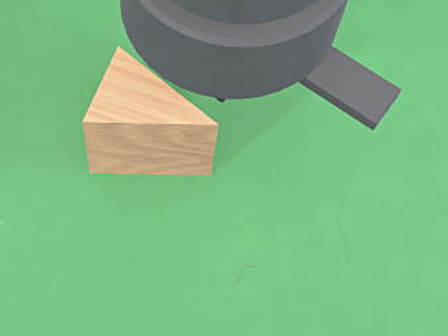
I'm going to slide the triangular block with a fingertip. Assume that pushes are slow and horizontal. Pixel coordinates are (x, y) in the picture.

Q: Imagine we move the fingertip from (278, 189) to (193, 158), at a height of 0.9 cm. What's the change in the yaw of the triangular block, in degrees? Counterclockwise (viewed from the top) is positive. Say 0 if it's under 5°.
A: 0
